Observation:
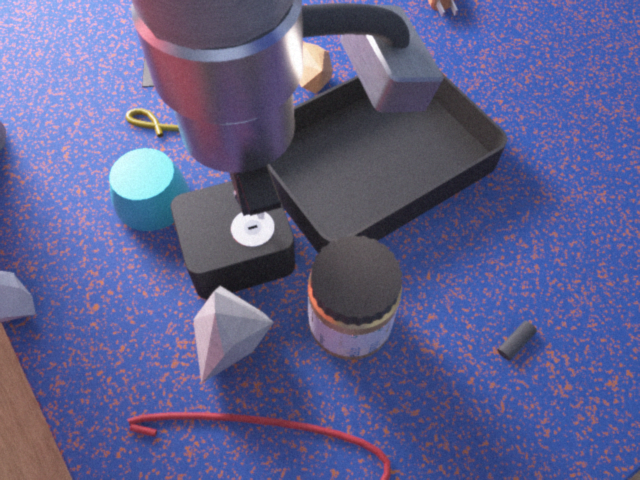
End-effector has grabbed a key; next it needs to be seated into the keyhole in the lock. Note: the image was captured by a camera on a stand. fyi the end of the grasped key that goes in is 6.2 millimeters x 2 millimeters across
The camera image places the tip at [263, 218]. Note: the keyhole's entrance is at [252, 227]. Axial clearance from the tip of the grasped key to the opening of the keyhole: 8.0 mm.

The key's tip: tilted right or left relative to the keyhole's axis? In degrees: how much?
Unclear from this view: somewhere between 1 degree left and 31 degrees right. I'd look again from closer, or from another side.

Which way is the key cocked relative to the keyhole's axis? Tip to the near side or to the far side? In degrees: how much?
Can't tell exactly from this view: probably between 17 degrees to the near side and 20 degrees to the far side. A closer look or another angle would help.

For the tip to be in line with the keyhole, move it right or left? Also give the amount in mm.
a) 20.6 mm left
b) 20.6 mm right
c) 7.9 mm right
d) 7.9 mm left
d

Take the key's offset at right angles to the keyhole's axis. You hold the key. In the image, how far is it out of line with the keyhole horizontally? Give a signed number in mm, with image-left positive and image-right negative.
-7.9 mm

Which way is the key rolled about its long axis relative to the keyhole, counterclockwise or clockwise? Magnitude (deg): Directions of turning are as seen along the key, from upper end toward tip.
Can't tell exactly from this view: probably between 25 degrees clockwise and 5 degrees counterclockwise. A closer look or another angle would help.

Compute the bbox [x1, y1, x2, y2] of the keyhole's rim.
[247, 224, 258, 230]

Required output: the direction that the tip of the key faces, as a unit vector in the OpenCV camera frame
[0.14, 0.45, 0.88]

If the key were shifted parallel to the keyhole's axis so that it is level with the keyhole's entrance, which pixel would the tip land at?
[264, 224]

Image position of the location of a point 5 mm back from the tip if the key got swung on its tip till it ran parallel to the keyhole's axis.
[262, 214]

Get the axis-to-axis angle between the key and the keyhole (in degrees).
9
